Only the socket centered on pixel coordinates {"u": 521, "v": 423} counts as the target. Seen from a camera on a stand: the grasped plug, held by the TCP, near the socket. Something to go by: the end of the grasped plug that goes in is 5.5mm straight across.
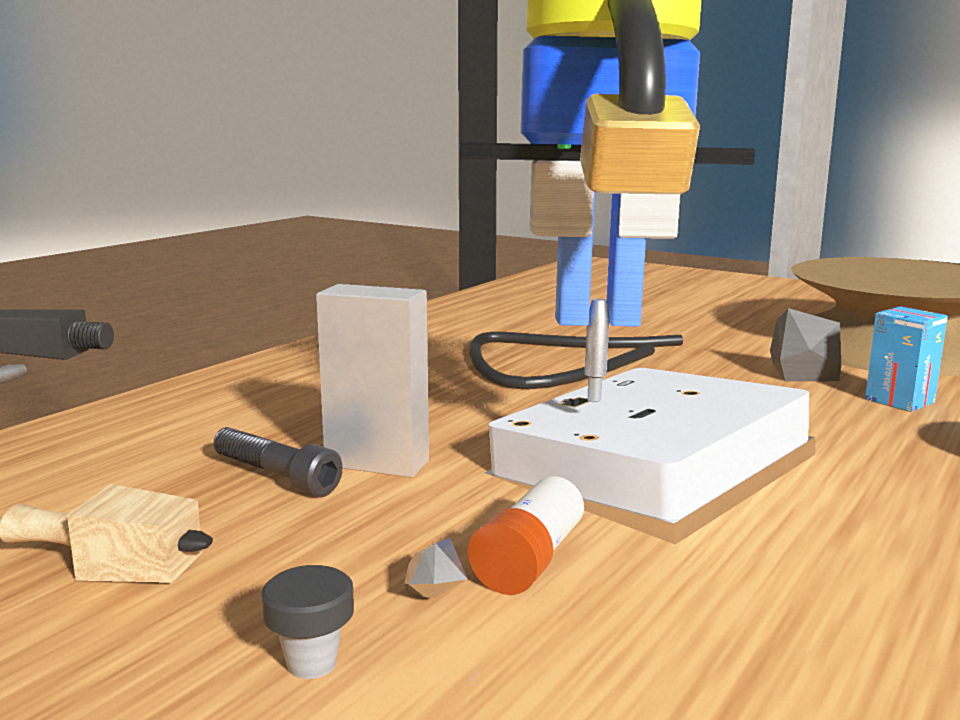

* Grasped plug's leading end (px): [594, 401]
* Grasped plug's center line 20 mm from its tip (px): [596, 351]
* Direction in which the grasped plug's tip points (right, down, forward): [-0.02, 0.97, 0.22]
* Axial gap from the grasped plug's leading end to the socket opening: 7 mm
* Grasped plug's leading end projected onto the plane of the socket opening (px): [594, 419]
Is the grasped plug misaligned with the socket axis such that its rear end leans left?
No
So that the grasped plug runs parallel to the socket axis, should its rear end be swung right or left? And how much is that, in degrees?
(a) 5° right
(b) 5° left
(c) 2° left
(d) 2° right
b
